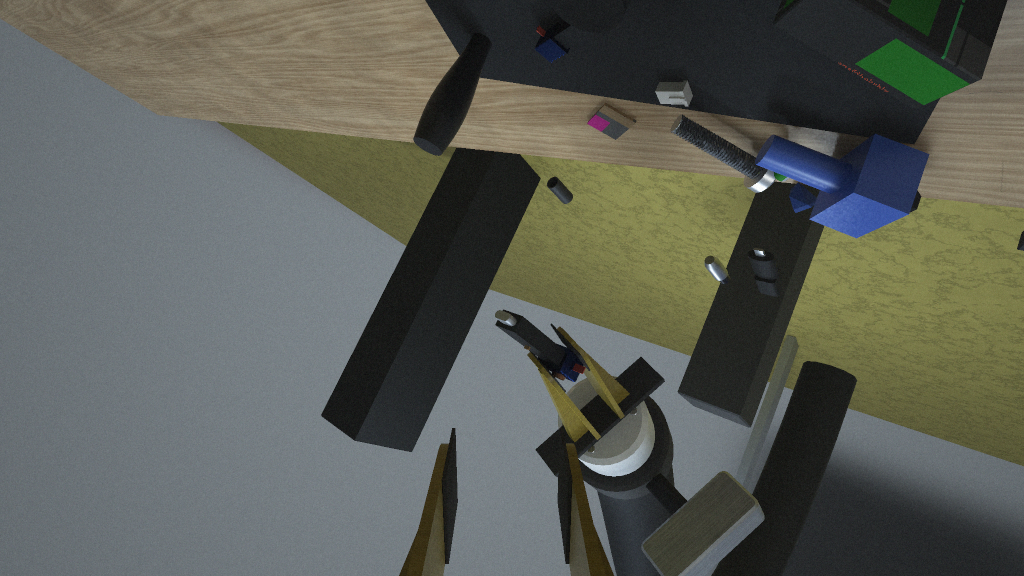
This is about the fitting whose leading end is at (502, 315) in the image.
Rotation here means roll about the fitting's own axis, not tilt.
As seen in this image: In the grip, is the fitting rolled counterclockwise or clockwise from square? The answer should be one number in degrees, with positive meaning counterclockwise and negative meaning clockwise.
22
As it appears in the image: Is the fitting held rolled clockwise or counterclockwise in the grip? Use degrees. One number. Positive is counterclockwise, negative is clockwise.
22
